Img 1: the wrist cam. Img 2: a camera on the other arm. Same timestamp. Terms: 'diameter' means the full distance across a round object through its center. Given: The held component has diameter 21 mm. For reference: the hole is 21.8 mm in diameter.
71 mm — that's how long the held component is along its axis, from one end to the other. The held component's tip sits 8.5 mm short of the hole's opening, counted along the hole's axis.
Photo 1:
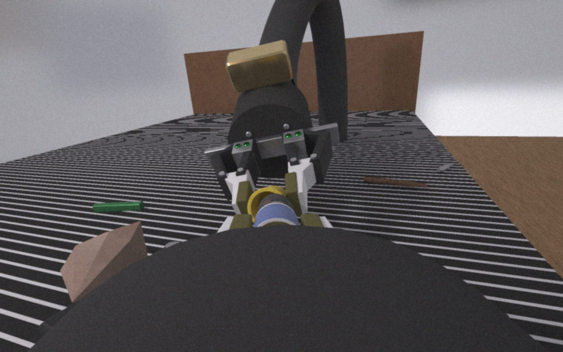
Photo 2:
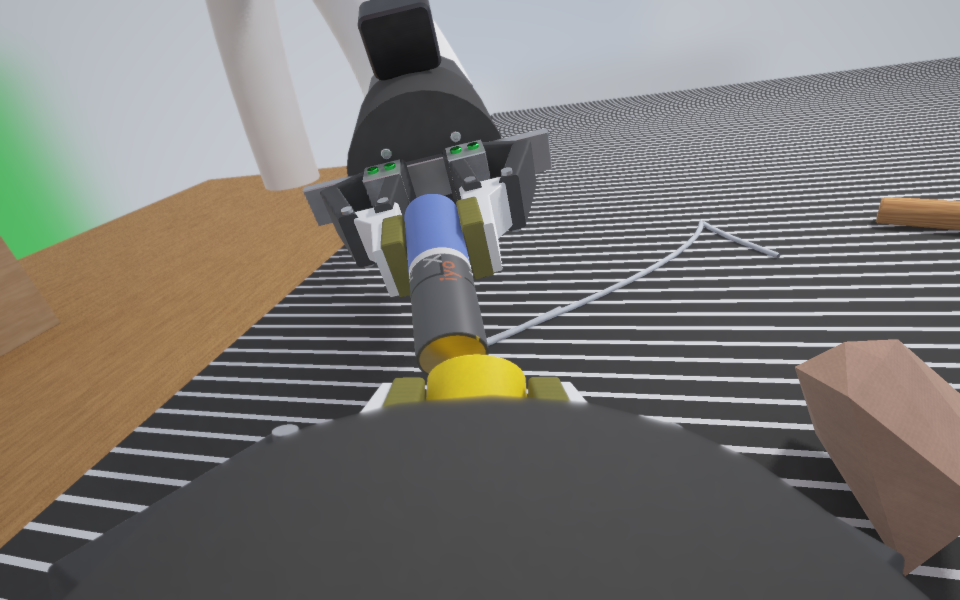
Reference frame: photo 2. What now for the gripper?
Tilt the held component's back end 8° right and 5° closer to the camera, pivoting on its tip. Shift the held component 0.66 cm right and 0.17 cm closer to the camera. Then push it straight in.
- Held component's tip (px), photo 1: [275, 210]
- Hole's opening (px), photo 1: [267, 207]
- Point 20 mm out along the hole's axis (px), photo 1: [260, 212]
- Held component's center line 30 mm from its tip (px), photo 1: [276, 221]
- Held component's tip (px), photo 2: [452, 357]
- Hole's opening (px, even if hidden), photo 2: [476, 381]
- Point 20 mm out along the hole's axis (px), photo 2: [475, 322]
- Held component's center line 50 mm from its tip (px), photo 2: [436, 248]
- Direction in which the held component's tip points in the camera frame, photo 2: [0.16, 0.70, -0.70]
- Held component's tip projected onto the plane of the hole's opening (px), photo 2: [452, 384]
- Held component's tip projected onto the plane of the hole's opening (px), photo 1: [277, 208]
